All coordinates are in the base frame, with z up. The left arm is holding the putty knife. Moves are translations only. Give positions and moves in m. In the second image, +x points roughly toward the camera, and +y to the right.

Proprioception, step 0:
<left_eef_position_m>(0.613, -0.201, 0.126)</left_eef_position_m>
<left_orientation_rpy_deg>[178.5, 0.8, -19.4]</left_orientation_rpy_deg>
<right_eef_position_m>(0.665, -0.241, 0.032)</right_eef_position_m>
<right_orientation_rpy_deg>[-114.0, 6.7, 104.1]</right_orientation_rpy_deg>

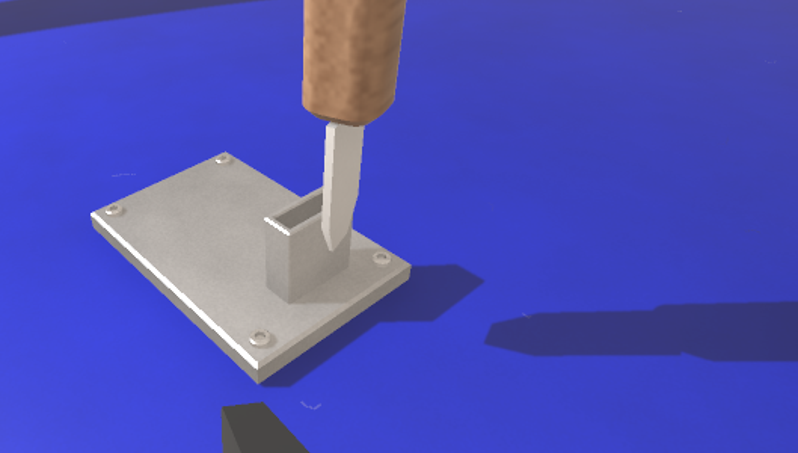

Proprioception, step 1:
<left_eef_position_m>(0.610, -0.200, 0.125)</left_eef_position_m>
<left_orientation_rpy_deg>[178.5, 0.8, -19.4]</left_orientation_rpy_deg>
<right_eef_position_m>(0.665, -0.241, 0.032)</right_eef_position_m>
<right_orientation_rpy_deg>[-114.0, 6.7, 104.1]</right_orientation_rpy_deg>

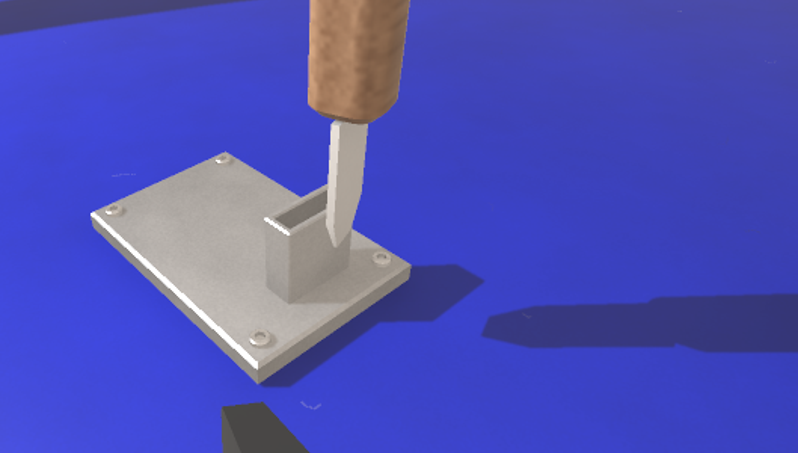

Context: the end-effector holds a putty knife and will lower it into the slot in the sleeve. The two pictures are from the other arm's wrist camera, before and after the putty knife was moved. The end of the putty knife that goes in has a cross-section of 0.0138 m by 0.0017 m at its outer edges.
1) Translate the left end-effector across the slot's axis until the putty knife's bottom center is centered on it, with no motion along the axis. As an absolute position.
(0.598, -0.206, 0.125)

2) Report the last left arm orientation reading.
[178.5, 0.8, -19.4]
